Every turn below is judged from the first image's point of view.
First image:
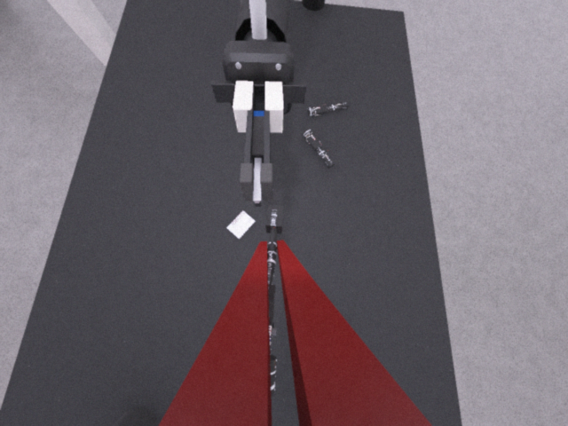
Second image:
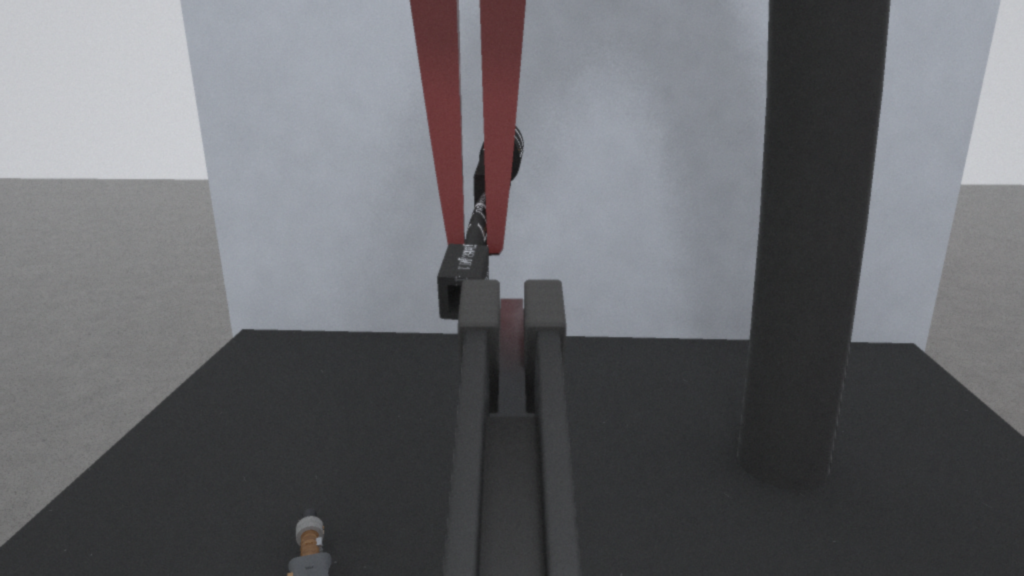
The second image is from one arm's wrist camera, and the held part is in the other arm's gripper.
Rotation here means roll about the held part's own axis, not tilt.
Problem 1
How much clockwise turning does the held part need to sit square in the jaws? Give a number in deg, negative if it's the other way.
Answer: 0.9

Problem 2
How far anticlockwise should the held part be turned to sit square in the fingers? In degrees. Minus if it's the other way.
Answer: -0.9

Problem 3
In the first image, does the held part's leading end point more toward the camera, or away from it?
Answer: away
